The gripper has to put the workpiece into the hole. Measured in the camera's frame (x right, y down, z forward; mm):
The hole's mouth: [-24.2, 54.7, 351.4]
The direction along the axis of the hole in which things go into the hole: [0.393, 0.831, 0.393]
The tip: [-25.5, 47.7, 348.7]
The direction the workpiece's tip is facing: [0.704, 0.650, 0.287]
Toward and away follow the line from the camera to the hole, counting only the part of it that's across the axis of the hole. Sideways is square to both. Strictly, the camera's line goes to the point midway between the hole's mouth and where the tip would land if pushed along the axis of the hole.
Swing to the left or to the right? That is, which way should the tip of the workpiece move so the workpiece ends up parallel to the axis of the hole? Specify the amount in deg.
20° left

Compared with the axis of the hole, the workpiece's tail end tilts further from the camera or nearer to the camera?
further

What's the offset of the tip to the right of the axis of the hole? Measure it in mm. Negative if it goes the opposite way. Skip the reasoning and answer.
1.8
